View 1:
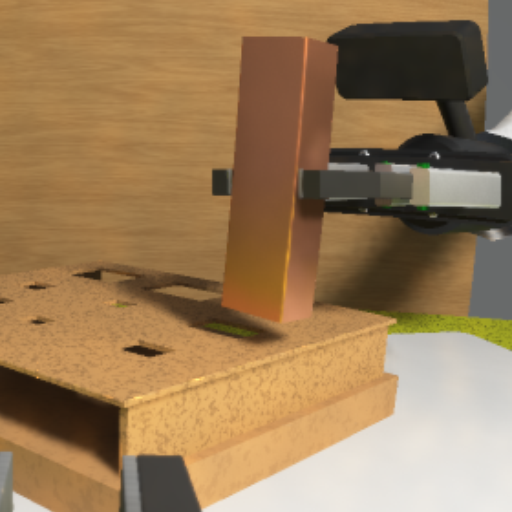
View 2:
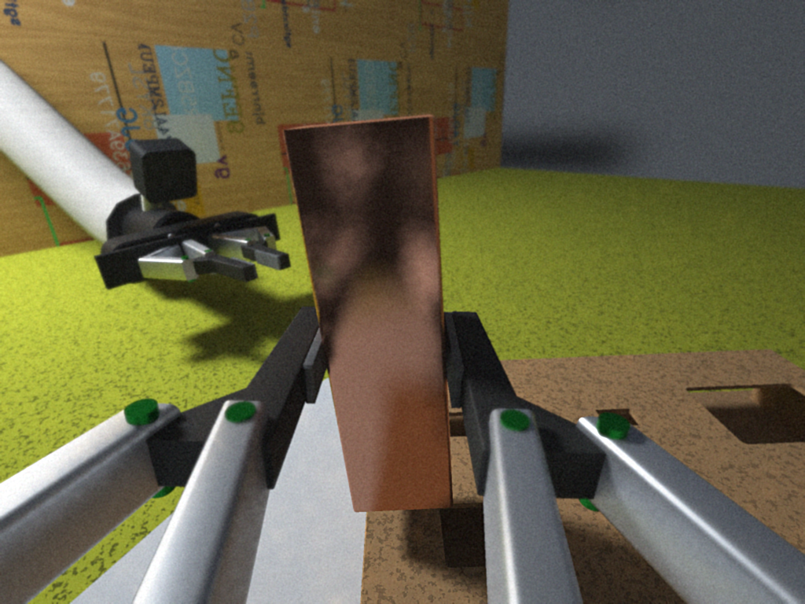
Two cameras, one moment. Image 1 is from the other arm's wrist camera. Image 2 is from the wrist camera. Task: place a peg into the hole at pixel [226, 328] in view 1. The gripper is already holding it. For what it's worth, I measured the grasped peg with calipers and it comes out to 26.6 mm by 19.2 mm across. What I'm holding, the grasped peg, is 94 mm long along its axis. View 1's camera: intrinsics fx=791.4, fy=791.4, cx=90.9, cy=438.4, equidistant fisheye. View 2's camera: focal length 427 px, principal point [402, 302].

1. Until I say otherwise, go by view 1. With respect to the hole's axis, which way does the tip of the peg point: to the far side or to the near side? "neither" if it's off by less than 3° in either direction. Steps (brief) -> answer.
If it were straight, the peg would be seen about 78° from end-on
It's seen about 77° from end-on
Its rear end leans 78 - 77 = 1° to the near side, so its tip points to the far side
Final answer: neither
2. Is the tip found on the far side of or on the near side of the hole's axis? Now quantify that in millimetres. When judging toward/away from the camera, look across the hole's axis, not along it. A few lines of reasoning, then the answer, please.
View 1: tip at [266, 311], hole at [226, 328]
View 2: tip at [403, 480], hole at [490, 531]
Let g be the gap along the axis, d the offset away from view 1's camera, and s the offset to the right in view 1
s ≈ 14.4 mm
In view 1 it looks 6.8 mm out along the axis: 0.97 g + 0.23 d - 0.01 s = 6.8
In view 2 it looks -24.8 mm across the axis (right is positive): 0.78 d - 0.62 s = -24.8
Solving: g = 12.0 mm, d = -20.3 mm
Final answer: Near side, 20.3 mm
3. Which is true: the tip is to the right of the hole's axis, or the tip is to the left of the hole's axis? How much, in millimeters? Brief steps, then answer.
Tip at [266, 311], hole at [226, 328]
Gap along the axis ≈ 11.9 mm
Pushed straight in, it lands at [264, 344]
Its miss has a component of 39.1 px right
Scale that way ≈ 2.72 px/mm
Offset = 39.1 / 2.72 = 14.4 mm
Final answer: Right, 14.4 mm
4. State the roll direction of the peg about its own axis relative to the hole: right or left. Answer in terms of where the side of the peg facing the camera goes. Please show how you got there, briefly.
Across its tip, its midline runs from [237, 302] to [297, 320]
Matched to the hole, that would run from [236, 302] to [297, 319]
So it's rolled about 2° left
Final answer: Left
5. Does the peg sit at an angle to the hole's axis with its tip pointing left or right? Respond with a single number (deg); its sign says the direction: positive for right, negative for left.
-3
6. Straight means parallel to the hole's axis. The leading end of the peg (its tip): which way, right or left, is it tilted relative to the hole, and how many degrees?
Left, 3°
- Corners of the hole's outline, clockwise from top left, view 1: [182, 325], [214, 318], [269, 331], [238, 339]
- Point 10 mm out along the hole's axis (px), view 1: [227, 302]
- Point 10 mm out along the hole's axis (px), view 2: [492, 505]
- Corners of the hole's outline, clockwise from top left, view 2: [438, 504], [528, 500], [550, 563], [446, 568]
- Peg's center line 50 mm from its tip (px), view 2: [385, 324]
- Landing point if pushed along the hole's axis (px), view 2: [404, 511]
